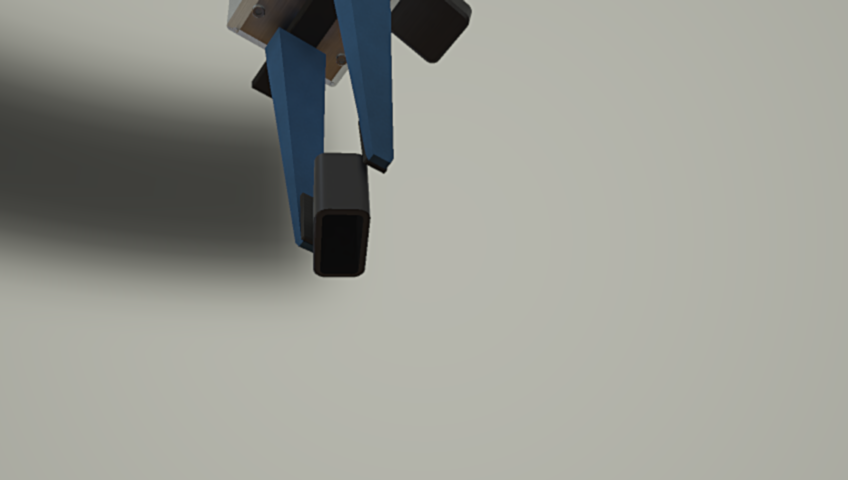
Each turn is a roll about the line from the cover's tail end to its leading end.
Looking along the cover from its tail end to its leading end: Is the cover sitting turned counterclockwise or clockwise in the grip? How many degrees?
31 degrees clockwise
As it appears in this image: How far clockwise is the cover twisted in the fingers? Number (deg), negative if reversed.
-31
